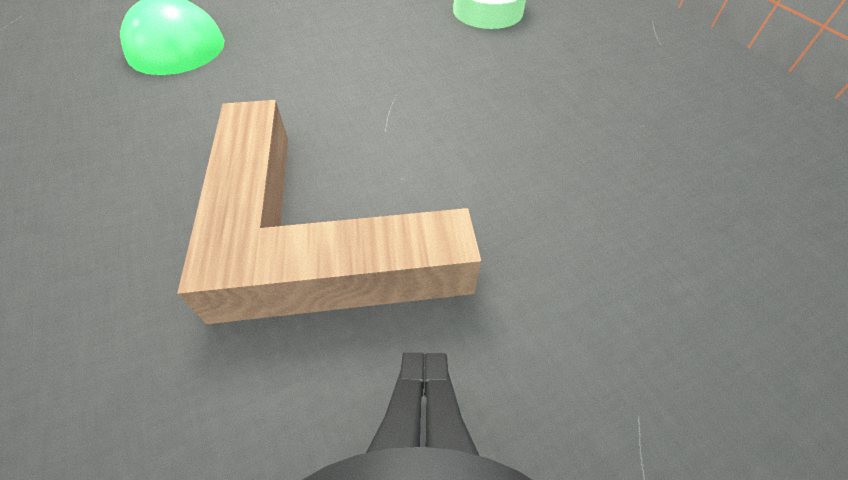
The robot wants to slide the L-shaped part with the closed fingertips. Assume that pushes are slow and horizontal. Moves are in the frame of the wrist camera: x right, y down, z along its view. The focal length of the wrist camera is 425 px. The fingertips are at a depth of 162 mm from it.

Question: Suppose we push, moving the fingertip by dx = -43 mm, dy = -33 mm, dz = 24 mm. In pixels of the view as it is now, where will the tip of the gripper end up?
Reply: (327, 268)

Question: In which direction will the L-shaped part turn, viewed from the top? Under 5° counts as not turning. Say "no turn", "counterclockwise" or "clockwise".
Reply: no turn
